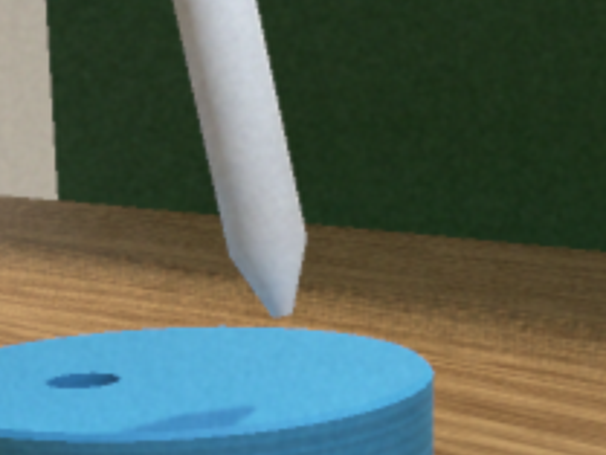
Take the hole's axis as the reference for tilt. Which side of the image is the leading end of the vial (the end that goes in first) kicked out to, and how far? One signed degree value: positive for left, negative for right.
-10°
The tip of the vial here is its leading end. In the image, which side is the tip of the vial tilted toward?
Right
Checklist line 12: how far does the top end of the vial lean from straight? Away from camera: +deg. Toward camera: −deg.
7°
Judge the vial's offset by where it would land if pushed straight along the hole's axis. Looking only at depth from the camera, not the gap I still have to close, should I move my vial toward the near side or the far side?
Toward the far side.
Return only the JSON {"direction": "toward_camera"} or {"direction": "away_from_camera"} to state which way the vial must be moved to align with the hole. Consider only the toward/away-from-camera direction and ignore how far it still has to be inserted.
{"direction": "away_from_camera"}
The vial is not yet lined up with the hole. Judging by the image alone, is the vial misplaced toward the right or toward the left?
Toward the right
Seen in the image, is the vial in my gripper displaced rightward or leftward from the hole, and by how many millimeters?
Rightward, 33.0 mm
